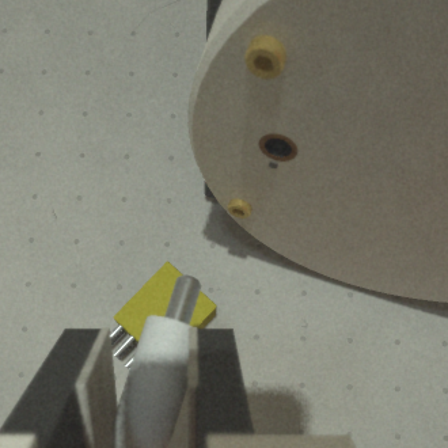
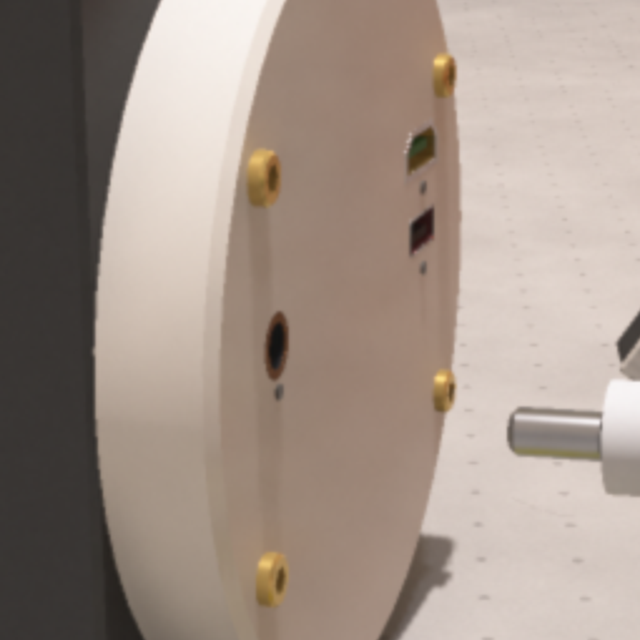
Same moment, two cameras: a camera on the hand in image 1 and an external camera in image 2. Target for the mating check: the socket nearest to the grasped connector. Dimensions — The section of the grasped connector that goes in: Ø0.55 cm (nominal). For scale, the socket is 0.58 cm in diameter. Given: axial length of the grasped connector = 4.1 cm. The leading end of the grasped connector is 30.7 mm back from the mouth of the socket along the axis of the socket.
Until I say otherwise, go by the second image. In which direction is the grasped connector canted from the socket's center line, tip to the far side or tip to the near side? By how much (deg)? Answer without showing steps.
0.9° to the near side
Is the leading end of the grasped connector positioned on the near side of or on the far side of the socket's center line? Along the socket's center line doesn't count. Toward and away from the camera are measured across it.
Near side
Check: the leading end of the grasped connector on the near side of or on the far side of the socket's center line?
Near side
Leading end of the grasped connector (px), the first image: (190, 279)
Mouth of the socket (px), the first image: (278, 147)
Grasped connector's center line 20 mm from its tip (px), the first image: (162, 368)
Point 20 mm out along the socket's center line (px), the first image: (248, 236)
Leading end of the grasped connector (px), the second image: (510, 430)
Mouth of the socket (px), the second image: (276, 346)
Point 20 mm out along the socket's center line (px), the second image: (438, 360)
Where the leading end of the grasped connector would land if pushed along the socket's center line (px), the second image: (251, 405)
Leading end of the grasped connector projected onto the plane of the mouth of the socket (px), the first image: (234, 149)
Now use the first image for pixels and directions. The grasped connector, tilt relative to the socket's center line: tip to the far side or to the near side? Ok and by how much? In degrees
1.6° to the far side
